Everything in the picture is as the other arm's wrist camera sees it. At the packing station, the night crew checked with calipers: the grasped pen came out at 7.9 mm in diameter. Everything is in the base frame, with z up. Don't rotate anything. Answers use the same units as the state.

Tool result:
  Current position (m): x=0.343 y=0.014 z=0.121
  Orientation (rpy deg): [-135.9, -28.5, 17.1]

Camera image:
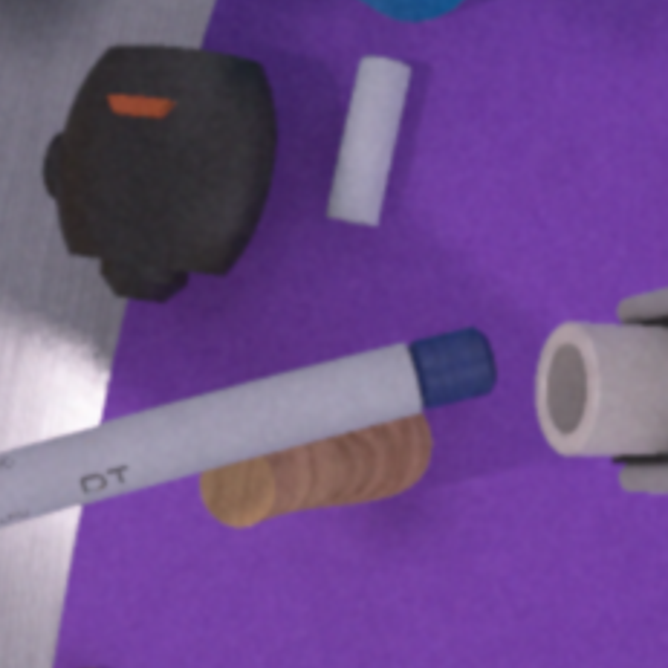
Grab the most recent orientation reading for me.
[-135.9, -28.5, 17.1]
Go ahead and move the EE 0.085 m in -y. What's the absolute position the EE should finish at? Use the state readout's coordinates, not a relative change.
x=0.343 y=-0.071 z=0.121
